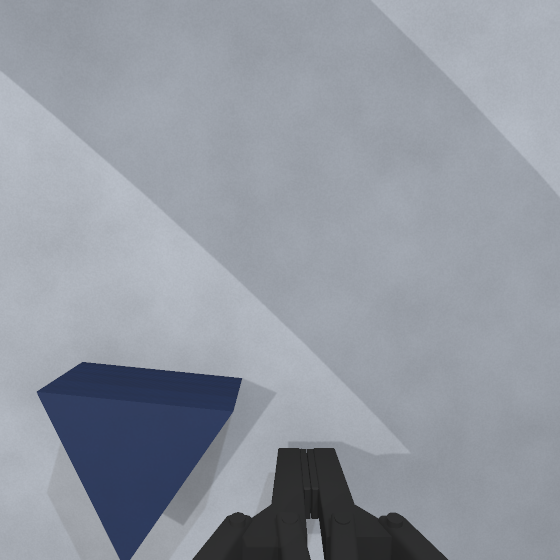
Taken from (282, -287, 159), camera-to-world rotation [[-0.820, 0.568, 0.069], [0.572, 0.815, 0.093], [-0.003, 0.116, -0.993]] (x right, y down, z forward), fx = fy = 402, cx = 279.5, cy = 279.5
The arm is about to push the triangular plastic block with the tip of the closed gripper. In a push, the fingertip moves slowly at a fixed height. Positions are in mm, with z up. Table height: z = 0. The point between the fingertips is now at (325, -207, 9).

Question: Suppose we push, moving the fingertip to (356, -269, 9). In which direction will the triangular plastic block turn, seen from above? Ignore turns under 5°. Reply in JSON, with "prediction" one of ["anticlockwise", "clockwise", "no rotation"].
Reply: {"prediction": "anticlockwise"}
